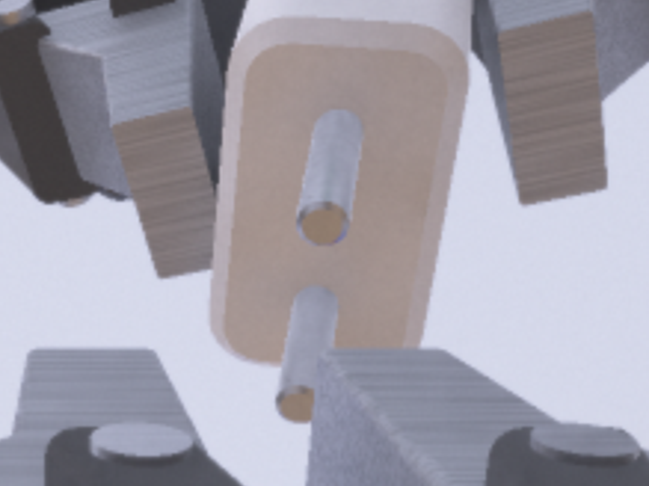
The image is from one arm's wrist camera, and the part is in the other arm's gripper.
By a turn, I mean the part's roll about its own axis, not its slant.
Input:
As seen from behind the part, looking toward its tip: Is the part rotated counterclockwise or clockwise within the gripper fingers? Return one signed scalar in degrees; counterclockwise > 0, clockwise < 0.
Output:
16.5
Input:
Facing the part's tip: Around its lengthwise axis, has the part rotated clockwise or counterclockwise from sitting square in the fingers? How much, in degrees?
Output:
clockwise, 16.5°
